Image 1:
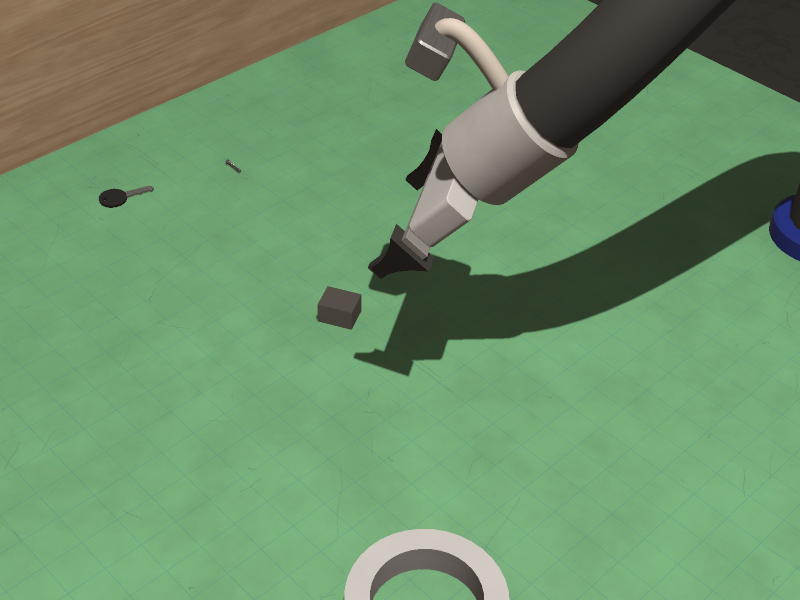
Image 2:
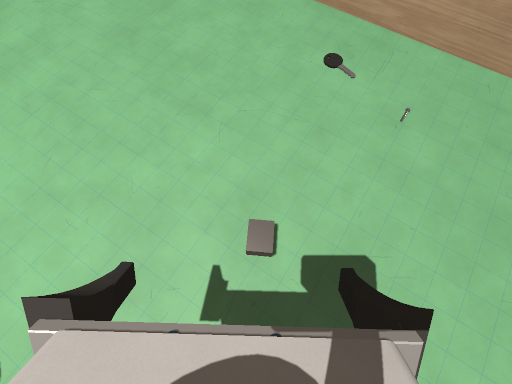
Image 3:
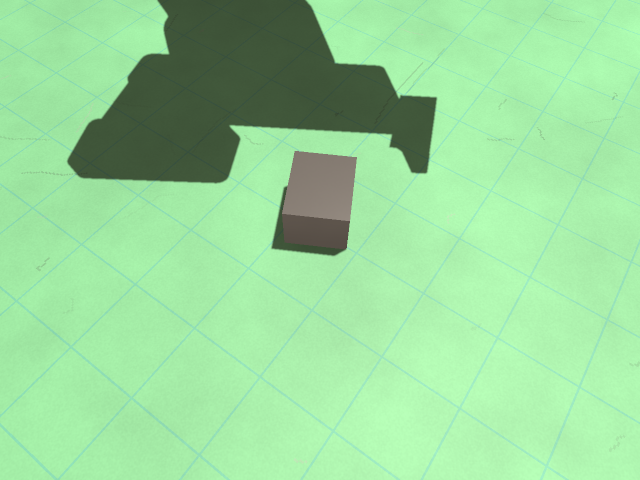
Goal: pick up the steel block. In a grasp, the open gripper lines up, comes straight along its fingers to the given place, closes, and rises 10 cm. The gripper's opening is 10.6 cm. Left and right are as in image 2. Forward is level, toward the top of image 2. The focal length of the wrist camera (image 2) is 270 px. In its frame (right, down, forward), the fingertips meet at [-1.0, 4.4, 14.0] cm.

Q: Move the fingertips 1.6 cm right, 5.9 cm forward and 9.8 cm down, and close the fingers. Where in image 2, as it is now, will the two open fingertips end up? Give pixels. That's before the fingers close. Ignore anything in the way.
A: [206, 221] and [318, 224]

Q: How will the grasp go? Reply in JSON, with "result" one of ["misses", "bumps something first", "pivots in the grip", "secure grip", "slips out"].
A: {"result": "slips out"}
